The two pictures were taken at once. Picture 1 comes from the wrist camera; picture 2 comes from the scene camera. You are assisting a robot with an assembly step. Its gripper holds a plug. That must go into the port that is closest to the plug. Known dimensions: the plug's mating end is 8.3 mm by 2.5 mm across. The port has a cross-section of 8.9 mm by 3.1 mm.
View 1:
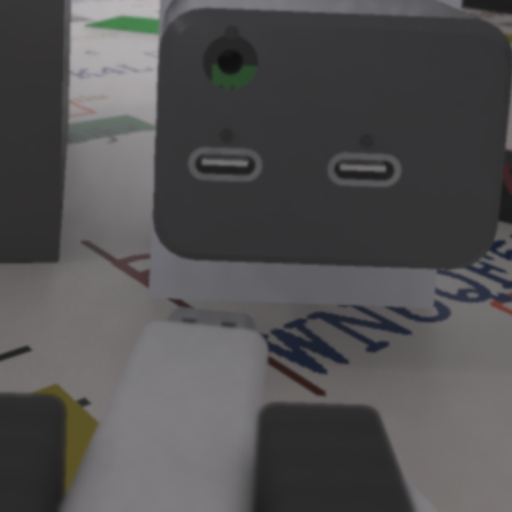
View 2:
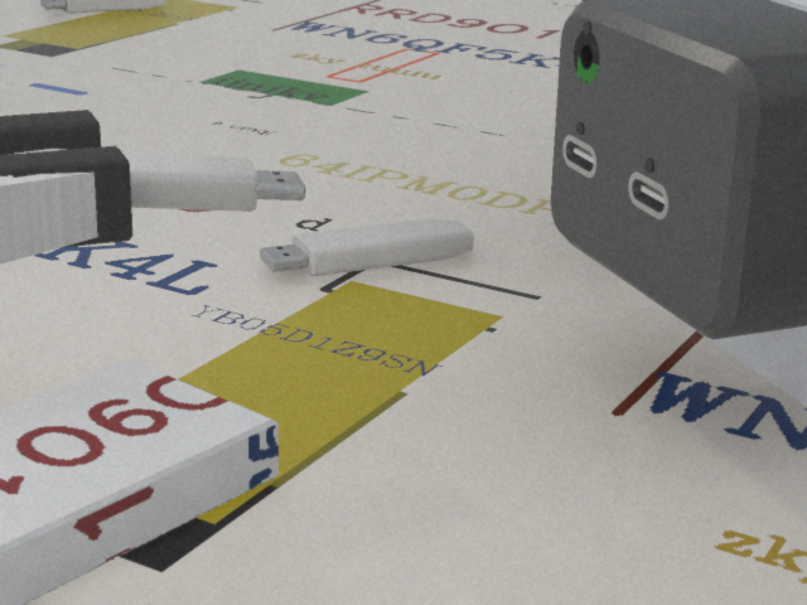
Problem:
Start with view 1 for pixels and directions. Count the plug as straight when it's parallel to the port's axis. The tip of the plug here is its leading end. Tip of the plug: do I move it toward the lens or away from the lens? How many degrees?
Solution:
Toward the lens, 6°
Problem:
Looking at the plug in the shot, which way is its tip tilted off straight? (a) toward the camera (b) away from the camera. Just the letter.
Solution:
b
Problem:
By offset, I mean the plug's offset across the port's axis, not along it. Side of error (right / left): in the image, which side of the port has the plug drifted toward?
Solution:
Left
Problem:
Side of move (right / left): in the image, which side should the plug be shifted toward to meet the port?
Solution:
Right
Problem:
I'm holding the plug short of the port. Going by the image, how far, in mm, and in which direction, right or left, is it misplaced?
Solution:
3.5 mm, left
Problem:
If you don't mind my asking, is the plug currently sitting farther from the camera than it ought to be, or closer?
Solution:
farther
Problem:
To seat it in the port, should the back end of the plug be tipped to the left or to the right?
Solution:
right
